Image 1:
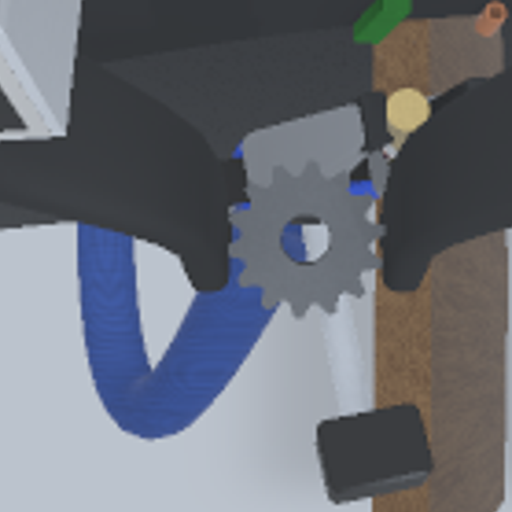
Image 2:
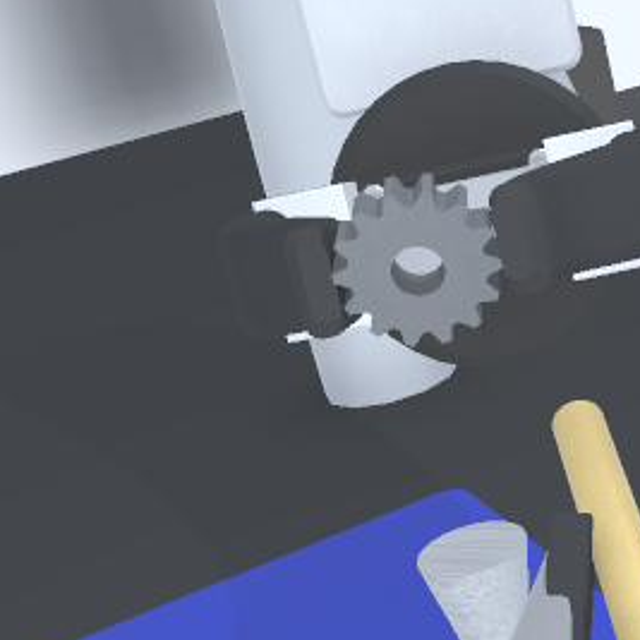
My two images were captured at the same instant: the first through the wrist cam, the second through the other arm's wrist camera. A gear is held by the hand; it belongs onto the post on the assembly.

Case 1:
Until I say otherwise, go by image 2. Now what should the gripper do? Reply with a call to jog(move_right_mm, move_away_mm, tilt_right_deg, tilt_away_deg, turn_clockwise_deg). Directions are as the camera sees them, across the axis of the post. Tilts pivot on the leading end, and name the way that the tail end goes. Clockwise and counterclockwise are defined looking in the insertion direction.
jog(16.2, 22.1, -6, 0, 0)
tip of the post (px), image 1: (407, 109)
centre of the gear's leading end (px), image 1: (305, 238)
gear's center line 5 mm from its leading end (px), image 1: (305, 239)
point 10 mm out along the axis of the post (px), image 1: (408, 103)
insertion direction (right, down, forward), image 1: [0.10, -0.24, 0.96]
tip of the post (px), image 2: (578, 423)
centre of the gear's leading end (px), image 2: (418, 271)
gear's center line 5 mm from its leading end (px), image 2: (418, 256)
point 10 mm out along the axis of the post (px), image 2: (566, 389)
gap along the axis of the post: 15 mm
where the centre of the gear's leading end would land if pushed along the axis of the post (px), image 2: (426, 317)
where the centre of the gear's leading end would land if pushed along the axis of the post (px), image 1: (314, 235)
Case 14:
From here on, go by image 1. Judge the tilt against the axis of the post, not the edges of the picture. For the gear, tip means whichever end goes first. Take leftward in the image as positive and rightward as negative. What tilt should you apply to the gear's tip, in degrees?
-6°
